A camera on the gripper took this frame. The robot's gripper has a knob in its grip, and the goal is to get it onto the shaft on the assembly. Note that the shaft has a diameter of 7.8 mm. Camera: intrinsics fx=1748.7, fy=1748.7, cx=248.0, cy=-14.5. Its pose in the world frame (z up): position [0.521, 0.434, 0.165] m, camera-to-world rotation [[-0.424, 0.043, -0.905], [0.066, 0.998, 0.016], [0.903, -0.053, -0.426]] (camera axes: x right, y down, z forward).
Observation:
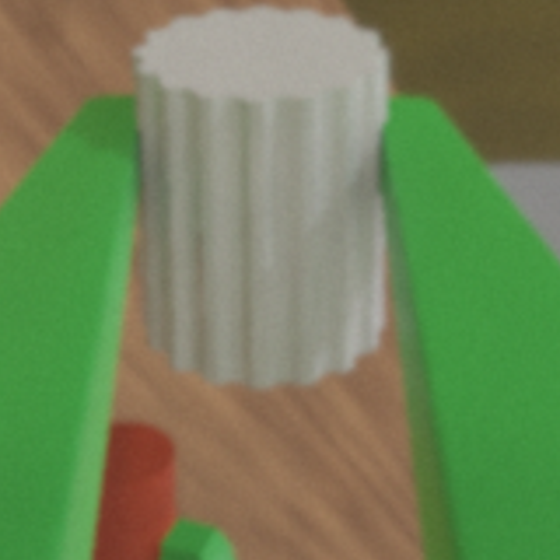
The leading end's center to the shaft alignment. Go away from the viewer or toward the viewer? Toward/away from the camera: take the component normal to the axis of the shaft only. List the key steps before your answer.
Leading end at [262, 323], shaft at [122, 451]
Gap along the axis ≈ 9.7 mm
Pushed straight on, it lands at [261, 437]
Its miss has a component of 12.4 px away from the viewer
Scale that way ≈ 8.08 px/mm
Offset = 12.4 / 8.08 = 1.5 mm
So: toward

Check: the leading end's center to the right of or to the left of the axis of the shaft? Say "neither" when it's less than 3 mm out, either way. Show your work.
Leading end at [262, 323], shaft at [122, 451]
Gap along the axis ≈ 9.7 mm
Pushed straight on, it lands at [261, 437]
Its miss has a component of 139.6 px to the right
Scale that way ≈ 13.56 px/mm
Offset = 139.6 / 13.56 = 10.3 mm
So: right

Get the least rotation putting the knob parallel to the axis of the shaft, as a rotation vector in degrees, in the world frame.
[-1, 0, 1]

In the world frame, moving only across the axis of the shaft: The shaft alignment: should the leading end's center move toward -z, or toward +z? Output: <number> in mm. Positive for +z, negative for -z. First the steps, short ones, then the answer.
Move to the right ≈ -10.3 mm, along [-0.46, 0.06, 0.89]
Move away from the viewer ≈ -1.5 mm, along [-0.85, -0.34, -0.41]
z: -10.3 × 0.89 + -1.5 × -0.41 = -8.6 mm
So: -8.6

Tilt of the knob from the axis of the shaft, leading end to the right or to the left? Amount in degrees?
1° right

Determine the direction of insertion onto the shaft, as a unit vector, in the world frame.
[-0.28, 0.94, -0.20]

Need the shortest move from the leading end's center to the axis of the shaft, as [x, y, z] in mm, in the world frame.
[6.0, -0.1, -8.5]
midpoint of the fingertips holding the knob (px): [260, 117]
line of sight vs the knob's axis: 60°
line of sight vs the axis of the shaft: 55°
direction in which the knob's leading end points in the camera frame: [0.01, 0.94, 0.33]
